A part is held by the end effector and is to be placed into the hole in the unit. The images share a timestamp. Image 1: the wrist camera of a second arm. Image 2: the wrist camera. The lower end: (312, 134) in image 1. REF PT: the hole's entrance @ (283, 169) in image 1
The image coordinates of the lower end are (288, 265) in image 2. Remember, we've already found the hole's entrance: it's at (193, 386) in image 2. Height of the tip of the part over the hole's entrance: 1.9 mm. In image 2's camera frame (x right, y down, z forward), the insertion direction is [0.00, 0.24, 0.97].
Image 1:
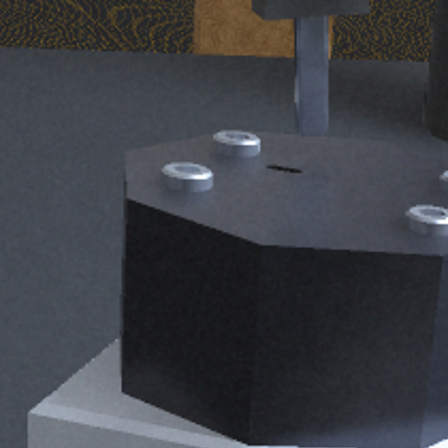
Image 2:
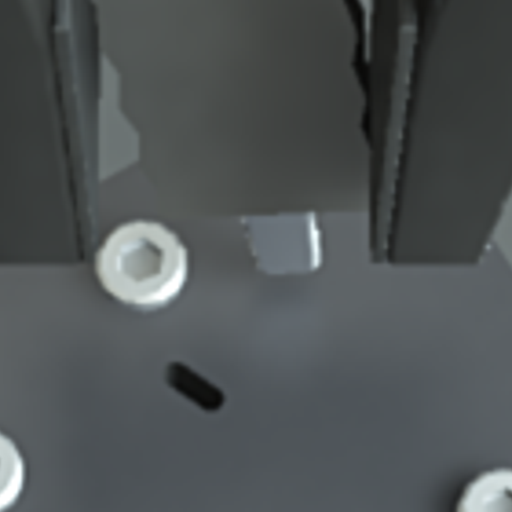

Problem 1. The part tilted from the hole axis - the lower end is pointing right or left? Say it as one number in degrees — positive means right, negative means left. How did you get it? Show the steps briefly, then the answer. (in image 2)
Lower end at (288, 265)
30 mm back along its center line: (237, 37)
If it were straight, that would be at (300, 24)
The difference has a component of 63.4 px left
At about 20.93 px/mm, that's 63.4 / 20.93 = 3.0 mm
Its upper end leans asin(3.0 / 30) = 6° that way, so its lower end points right
So: 6

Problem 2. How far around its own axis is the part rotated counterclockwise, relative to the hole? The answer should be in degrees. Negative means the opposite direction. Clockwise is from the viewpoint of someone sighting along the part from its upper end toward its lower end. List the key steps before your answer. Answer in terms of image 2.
Across its lower end, its midline runs from (264, 266) to (313, 264)
Matched to the hole, that would run from (269, 252) to (308, 278)
So it's rolled about 36° counterclockwise
So: 36

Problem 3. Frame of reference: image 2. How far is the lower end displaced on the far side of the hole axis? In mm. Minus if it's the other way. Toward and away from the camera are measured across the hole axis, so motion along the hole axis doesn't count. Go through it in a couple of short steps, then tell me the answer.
Image 2: lower end at (288, 265), hole at (193, 386)
Image 1: lower end at (312, 134), hole at (283, 169)
Let g be the gap along the axis, d the offset away from image 2's camera, and s the offset to the right in image 2
s ≈ 5.5 mm
In image 2 it looks 6.8 mm out along the axis: 0.34 g + 0.94 d - 0.05 s = 6.8
In image 1 it looks 4.0 mm out along the axis: 0.97 g + 0.24 d + 0.09 s = 4.0
Solving: g = 1.9 mm, d = 6.8 mm
So: 6.8

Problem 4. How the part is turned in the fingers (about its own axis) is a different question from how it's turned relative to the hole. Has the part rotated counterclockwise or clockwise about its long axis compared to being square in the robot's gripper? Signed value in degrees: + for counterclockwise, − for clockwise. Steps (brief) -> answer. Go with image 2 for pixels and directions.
Across its lower end, its midline runs from (264, 266) to (313, 264)
Square in the fingers, that would run from (264, 266) to (313, 264)
So it's rolled about 0°
So: 0

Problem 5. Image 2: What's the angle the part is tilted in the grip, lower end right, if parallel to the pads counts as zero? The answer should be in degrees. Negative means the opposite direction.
6
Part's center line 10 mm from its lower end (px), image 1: (311, 43)
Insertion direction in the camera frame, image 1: [-0.11, 0.87, 0.48]
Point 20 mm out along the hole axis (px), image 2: (187, 253)
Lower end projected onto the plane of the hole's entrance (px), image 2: (288, 277)
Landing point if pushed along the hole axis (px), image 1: (310, 152)
